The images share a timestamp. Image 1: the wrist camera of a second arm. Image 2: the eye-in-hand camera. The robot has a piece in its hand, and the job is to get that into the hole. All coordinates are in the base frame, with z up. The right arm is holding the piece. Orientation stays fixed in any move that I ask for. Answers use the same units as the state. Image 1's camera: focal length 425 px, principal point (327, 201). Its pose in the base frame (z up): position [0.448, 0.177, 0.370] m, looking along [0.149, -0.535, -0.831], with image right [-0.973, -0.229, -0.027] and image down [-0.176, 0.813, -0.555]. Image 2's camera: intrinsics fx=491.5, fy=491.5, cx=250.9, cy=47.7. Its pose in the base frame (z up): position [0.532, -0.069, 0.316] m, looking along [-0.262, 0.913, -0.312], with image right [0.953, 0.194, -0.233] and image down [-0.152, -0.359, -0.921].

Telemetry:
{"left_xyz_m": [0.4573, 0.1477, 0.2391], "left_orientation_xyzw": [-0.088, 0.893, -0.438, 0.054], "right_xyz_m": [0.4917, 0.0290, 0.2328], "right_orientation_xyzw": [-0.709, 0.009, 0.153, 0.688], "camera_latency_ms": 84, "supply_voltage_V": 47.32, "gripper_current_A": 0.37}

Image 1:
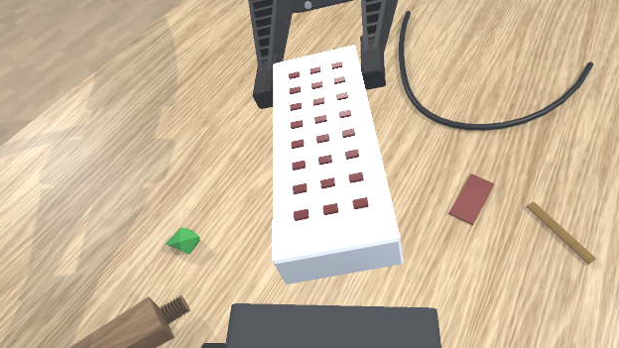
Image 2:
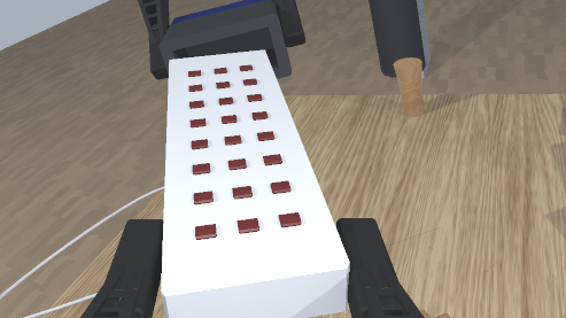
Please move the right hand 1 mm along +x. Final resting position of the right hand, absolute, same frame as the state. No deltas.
[0.4927, 0.0290, 0.2328]
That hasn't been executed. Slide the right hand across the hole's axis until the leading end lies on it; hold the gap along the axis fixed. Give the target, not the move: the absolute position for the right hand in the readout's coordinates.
[0.4935, 0.0293, 0.2305]
